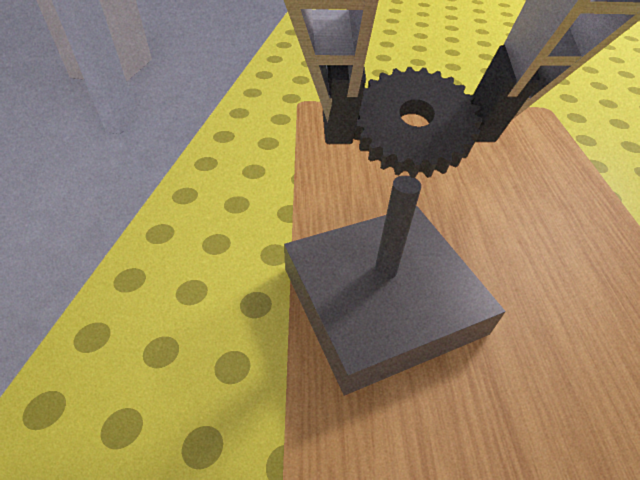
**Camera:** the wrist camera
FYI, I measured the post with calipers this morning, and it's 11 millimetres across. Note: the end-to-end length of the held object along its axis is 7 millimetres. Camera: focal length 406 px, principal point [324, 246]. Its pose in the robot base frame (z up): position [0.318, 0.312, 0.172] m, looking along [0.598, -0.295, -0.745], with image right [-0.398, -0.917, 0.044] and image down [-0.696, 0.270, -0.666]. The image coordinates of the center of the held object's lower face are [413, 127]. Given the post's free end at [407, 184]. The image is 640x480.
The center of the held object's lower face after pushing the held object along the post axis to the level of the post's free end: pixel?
[401, 178]
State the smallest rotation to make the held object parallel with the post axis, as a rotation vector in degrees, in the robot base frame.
[9, 14, 0]
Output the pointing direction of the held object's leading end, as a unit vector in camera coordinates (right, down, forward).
[0.01, 0.42, 0.91]
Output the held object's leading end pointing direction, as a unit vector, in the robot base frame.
[0.25, -0.16, -0.96]
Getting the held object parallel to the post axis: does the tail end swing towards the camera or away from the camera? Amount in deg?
away, 17°
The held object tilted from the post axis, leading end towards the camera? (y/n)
no
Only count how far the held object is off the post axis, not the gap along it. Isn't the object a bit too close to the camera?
No
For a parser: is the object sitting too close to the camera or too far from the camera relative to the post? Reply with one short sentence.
It is too far from the camera.
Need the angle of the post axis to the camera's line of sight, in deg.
52°
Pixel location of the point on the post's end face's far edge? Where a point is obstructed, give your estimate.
[409, 175]
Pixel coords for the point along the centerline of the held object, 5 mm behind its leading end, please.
[415, 116]
